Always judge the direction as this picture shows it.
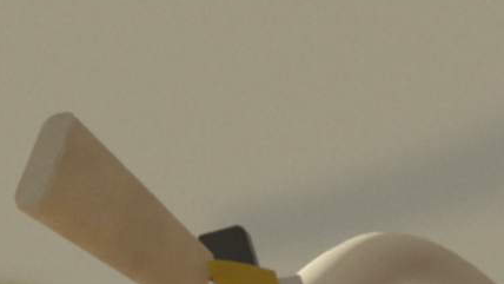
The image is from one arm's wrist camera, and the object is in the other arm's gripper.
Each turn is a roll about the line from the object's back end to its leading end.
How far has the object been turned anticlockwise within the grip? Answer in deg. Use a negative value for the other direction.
-23
